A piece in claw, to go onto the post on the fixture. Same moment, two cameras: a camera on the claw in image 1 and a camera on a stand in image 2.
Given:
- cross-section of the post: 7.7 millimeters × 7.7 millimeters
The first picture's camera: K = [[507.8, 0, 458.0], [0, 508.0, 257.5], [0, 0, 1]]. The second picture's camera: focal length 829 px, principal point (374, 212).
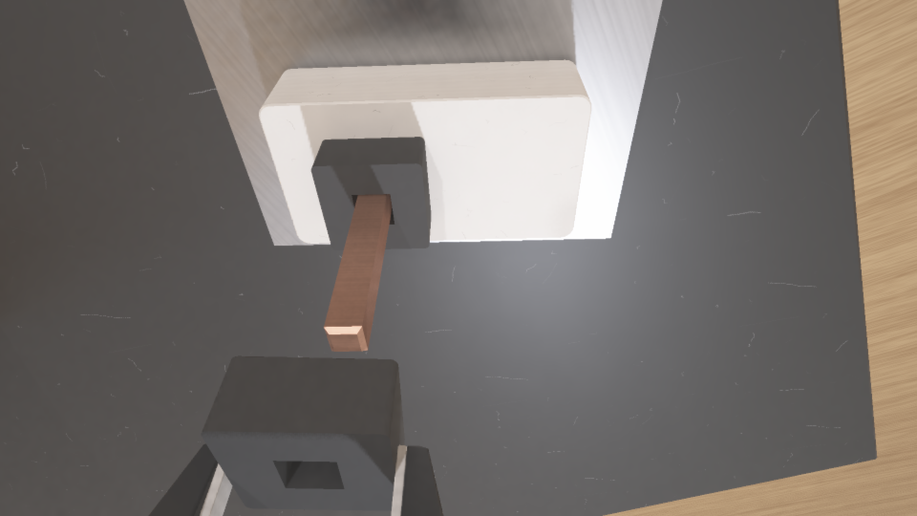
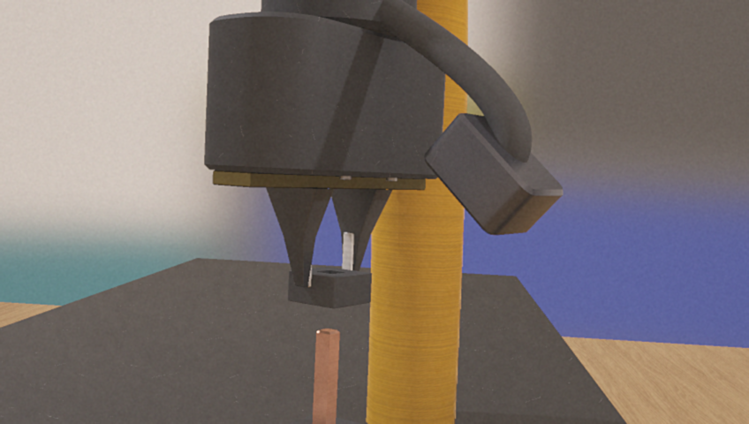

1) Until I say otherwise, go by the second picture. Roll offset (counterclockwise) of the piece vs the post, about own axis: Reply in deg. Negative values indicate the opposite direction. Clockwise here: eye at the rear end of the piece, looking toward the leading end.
-4
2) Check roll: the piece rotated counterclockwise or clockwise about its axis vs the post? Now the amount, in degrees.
4 deg clockwise
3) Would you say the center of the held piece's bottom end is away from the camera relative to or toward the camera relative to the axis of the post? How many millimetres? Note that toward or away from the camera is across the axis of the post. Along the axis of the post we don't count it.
2.0 mm away
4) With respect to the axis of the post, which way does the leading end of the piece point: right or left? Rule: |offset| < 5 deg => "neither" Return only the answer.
neither
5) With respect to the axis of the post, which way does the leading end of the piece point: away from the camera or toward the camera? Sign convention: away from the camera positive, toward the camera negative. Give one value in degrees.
0
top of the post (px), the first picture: (345, 342)
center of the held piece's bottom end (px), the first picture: (326, 402)
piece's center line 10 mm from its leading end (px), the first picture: (314, 454)
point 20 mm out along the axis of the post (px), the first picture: (326, 435)
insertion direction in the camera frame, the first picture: [0.00, -0.67, 0.74]
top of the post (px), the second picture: (328, 330)
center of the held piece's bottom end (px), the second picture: (329, 301)
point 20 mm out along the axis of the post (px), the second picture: (330, 286)
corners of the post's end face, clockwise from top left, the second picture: (319, 330), (326, 328), (336, 330), (329, 331)
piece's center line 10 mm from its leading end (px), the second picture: (330, 279)
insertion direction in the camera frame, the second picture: [-0.05, 1.00, 0.05]
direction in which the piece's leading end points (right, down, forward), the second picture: [-0.05, 1.00, 0.05]
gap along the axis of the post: 12.9 mm
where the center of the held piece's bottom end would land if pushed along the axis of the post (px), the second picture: (328, 329)
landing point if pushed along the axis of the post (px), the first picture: (338, 346)
